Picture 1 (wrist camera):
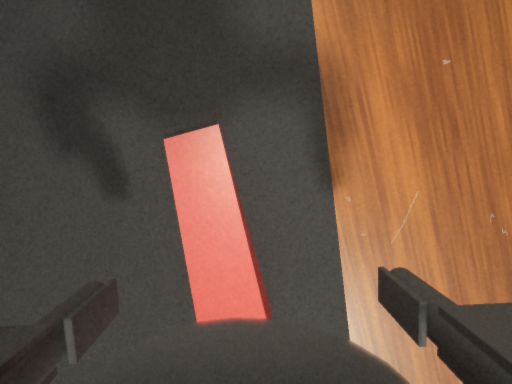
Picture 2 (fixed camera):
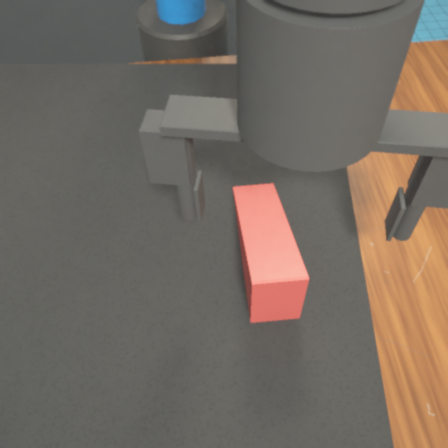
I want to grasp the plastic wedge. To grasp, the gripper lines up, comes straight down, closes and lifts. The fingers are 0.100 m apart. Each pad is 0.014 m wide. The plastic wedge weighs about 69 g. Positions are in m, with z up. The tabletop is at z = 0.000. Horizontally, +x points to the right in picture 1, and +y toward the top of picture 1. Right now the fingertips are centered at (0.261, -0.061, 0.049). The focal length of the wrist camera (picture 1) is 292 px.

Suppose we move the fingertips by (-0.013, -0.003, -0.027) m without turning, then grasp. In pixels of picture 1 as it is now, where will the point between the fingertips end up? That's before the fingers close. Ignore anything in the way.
(222, 270)

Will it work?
Yes.

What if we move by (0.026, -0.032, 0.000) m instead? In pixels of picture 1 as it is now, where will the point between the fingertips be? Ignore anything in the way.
(312, 365)

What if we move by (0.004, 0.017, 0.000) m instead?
(260, 247)

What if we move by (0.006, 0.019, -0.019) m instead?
(261, 228)

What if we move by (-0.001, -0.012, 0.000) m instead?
(247, 319)

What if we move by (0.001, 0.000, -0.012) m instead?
(251, 277)

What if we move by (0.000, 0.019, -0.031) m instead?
(249, 224)
